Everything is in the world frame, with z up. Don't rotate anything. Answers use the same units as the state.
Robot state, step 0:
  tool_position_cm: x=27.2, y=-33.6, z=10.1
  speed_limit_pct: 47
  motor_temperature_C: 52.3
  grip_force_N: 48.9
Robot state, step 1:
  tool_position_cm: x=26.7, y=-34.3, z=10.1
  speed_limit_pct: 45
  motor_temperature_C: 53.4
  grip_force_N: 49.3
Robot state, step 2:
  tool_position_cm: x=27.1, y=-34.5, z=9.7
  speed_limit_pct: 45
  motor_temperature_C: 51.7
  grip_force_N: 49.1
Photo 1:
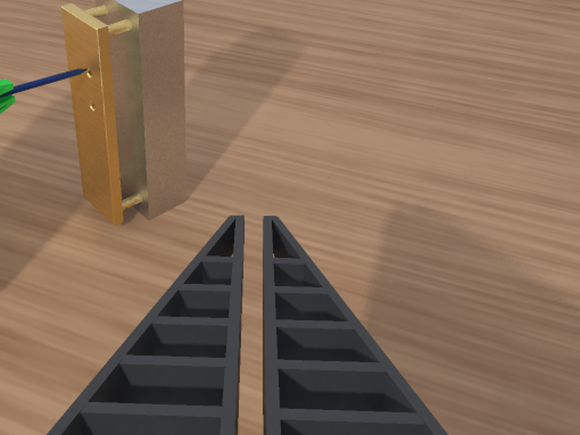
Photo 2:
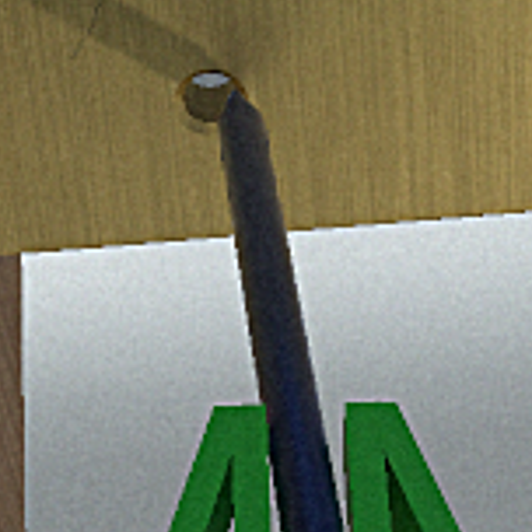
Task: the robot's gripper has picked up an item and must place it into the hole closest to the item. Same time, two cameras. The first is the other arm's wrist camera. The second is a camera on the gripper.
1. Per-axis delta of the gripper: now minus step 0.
x=-0.1, y=-0.9, z=-0.4
